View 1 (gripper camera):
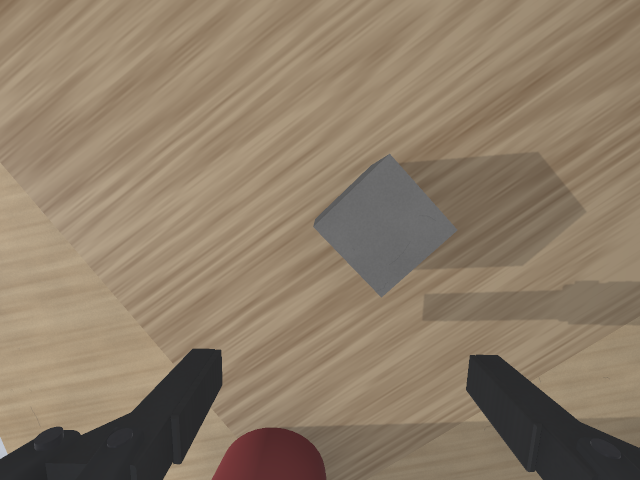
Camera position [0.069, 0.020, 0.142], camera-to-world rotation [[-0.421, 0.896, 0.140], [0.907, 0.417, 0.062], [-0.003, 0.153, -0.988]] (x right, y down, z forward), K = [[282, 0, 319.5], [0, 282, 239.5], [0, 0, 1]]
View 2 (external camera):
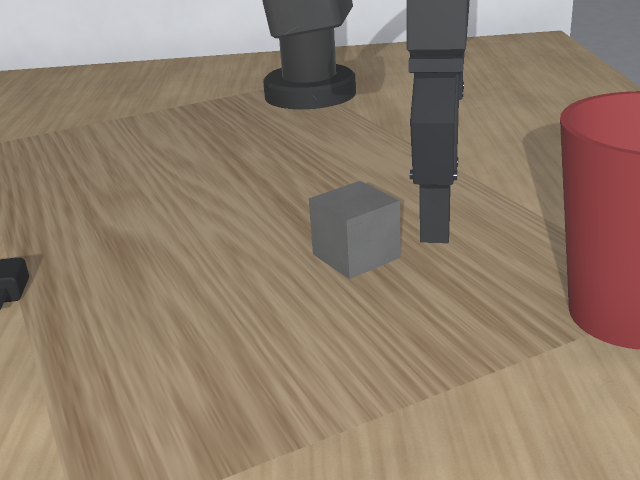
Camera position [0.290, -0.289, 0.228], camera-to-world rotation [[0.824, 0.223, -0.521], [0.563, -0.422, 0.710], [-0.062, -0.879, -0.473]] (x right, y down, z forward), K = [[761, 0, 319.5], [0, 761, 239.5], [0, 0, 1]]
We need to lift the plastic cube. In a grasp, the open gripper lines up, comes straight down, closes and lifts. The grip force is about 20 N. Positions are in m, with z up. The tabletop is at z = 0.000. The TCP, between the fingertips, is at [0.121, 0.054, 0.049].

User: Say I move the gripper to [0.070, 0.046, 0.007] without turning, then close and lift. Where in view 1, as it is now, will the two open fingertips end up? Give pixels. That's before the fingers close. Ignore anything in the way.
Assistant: [277, 219] and [460, 223]

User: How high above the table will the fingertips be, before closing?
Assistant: 0.007 m

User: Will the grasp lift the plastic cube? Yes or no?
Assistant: Yes

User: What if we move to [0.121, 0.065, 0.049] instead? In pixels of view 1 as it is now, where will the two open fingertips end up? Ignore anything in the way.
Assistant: [251, 379] and [494, 384]
